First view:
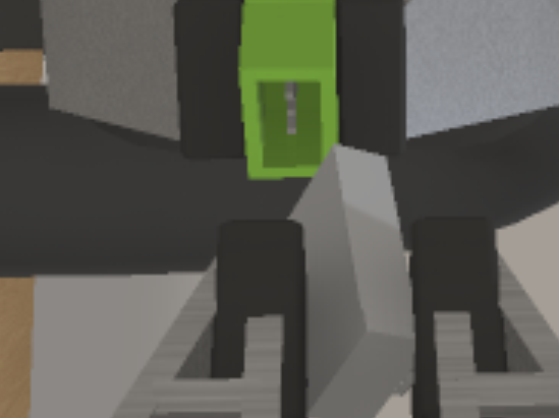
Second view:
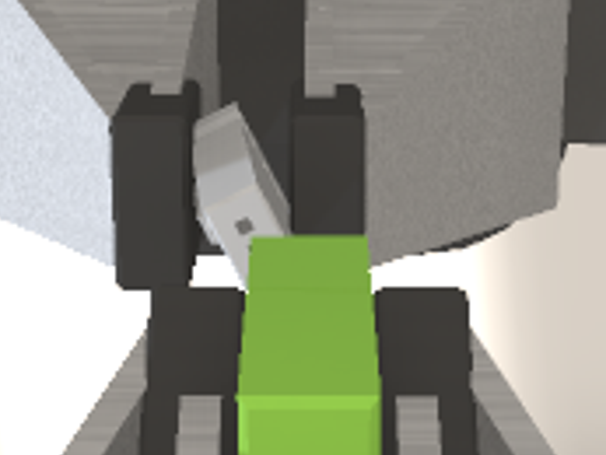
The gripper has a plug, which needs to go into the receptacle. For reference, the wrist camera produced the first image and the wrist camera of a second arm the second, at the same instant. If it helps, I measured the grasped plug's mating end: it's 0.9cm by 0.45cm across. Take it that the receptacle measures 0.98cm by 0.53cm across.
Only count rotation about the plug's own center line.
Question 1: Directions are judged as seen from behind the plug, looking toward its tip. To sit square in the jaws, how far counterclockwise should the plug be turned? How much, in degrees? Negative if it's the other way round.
25.9
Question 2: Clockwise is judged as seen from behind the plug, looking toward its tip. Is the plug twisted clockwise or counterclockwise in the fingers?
clockwise
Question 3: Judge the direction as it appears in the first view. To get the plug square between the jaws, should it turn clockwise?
no
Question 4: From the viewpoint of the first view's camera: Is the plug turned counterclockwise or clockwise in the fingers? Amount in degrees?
clockwise, 25.9°
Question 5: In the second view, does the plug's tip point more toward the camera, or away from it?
toward
